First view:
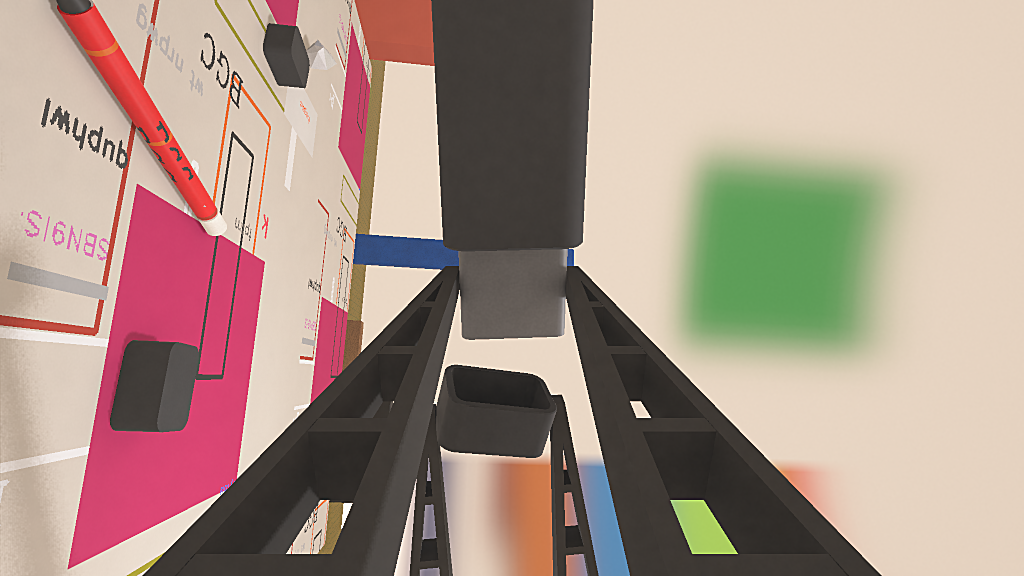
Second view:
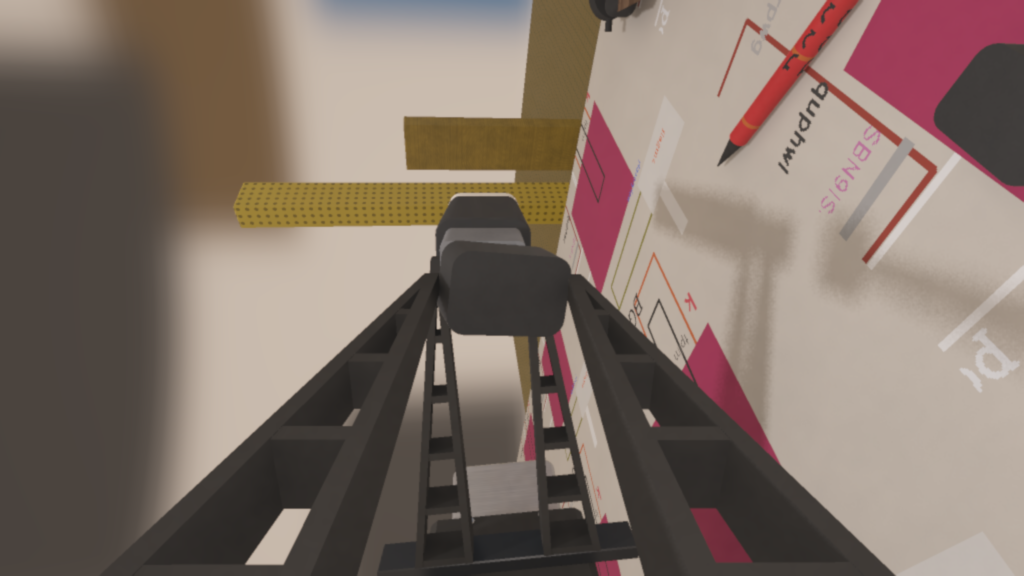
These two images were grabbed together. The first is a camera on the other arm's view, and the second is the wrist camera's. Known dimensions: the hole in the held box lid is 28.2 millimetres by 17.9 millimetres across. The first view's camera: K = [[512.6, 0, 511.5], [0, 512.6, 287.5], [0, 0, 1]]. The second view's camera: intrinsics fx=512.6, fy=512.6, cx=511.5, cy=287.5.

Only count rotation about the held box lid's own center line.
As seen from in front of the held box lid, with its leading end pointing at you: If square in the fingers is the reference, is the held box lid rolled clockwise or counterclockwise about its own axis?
Counterclockwise
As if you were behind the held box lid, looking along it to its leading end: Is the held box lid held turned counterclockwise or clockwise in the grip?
Clockwise
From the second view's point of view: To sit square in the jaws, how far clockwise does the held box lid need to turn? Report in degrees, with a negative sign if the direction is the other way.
-7
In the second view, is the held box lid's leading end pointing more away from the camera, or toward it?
Away
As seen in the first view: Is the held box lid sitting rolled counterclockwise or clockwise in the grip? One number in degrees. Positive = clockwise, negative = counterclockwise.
-7
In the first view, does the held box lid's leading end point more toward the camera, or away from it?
Toward
